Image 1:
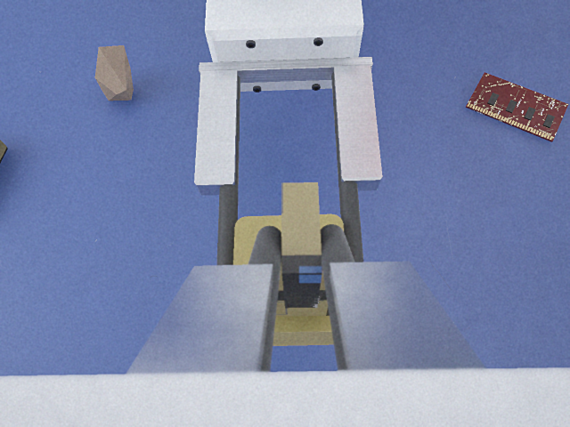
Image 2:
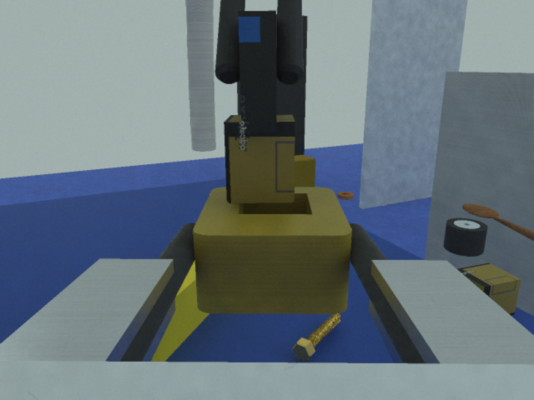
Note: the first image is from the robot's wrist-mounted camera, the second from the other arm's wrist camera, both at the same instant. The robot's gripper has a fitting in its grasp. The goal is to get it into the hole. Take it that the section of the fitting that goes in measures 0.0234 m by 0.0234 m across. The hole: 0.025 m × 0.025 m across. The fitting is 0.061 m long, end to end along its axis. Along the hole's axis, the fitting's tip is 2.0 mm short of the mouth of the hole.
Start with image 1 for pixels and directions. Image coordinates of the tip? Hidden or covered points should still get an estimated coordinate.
(299,288)
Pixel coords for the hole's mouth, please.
(287,281)
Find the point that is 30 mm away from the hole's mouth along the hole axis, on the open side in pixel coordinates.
(285,253)
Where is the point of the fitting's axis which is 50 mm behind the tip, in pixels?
(300,241)
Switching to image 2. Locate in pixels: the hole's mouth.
(275,203)
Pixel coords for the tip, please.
(261,194)
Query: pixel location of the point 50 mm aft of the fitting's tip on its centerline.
(259,52)
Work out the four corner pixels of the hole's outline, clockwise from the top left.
(243,193), (306,193), (312,214), (238,214)
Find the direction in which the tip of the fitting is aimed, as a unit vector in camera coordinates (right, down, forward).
[0.01, 0.96, 0.29]
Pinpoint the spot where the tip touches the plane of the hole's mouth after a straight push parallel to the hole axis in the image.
(261,199)
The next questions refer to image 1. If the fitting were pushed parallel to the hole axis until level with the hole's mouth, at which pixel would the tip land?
(299,290)
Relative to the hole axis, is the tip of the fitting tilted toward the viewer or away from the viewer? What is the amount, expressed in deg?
away, 1°
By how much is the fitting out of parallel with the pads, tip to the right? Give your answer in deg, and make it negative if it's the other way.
-1
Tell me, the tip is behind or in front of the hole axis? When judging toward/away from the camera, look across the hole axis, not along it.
in front
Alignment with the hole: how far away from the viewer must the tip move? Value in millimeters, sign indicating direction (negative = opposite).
+4
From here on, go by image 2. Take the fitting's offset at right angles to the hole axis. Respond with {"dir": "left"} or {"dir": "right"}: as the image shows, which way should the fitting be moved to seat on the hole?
{"dir": "right"}
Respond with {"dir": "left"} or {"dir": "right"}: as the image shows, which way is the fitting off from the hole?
{"dir": "left"}
